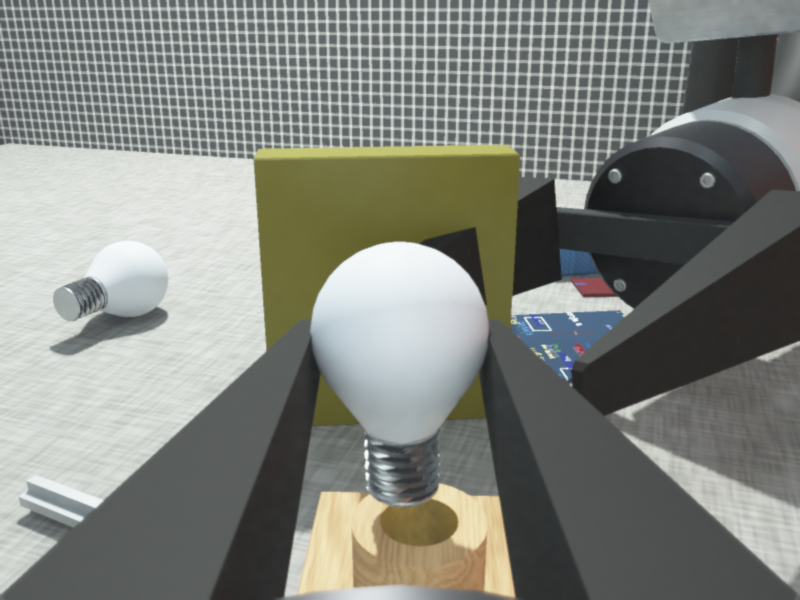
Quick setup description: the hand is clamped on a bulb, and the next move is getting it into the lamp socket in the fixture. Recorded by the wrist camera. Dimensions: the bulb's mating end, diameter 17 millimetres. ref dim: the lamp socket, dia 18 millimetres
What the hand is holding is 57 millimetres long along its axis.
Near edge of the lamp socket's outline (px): (419, 546)
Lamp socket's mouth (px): (419, 520)
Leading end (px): (403, 486)
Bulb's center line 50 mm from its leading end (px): (398, 281)
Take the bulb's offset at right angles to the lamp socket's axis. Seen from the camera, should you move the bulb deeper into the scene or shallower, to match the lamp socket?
Shallower
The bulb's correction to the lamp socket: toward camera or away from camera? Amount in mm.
Toward camera, 2.9 mm.
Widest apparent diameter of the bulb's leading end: 67 px
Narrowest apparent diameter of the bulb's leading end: 40 px
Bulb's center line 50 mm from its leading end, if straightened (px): (403, 280)
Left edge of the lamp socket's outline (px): (380, 520)
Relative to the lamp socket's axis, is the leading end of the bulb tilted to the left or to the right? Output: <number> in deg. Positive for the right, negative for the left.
1
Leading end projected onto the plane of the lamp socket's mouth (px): (403, 512)
